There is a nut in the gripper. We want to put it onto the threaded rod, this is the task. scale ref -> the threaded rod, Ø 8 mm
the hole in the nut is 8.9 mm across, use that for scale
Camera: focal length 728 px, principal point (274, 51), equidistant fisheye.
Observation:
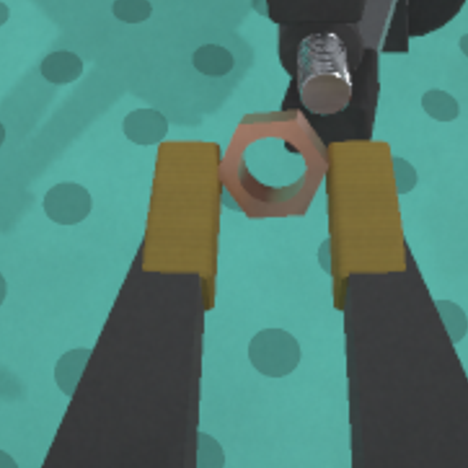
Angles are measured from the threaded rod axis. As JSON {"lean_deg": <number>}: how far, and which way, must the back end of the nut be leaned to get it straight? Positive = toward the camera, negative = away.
{"lean_deg": -23}

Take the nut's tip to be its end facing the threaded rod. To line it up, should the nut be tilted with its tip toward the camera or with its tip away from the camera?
Tilt it 23° with its tip toward the camera.

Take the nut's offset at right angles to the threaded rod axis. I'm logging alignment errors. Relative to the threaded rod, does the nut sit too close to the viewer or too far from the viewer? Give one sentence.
It sits too far from the viewer.

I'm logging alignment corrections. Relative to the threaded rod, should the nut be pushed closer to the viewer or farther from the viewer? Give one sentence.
It should be pushed closer to the viewer.

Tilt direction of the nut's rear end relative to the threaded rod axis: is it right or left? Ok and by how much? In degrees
left, 4°

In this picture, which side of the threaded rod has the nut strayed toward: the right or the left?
It has strayed toward the left.

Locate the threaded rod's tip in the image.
(325, 94)

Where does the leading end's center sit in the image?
(276, 156)

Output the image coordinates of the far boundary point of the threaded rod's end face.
(326, 115)

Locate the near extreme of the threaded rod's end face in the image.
(325, 72)

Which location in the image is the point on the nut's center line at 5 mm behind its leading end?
(273, 166)

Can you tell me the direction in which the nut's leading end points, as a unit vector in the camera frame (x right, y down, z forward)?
[0.10, -0.13, 0.99]

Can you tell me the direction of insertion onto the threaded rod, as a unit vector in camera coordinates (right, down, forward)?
[0.00, -0.50, 0.87]

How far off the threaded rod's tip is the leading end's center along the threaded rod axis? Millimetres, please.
12 mm

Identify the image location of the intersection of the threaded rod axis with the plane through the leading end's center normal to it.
(331, 141)

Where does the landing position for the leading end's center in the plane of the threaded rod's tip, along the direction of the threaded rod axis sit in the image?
(276, 109)
